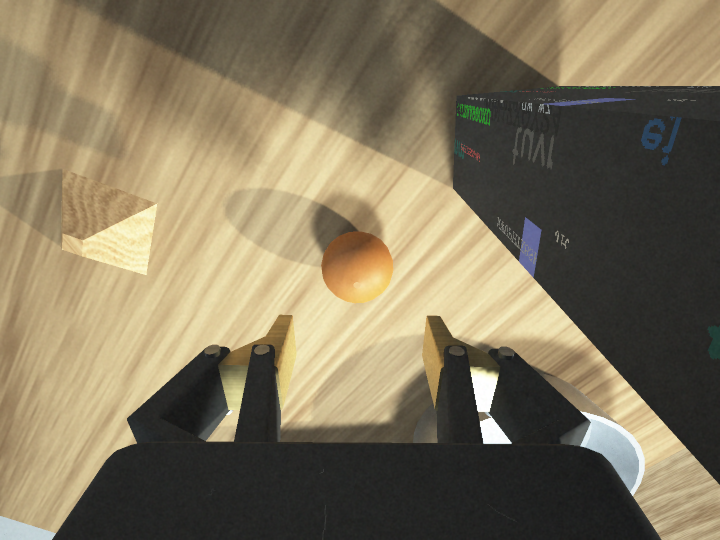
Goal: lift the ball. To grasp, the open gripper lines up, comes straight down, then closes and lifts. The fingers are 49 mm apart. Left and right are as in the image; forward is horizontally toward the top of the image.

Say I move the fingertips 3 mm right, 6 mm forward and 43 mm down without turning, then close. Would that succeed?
No.
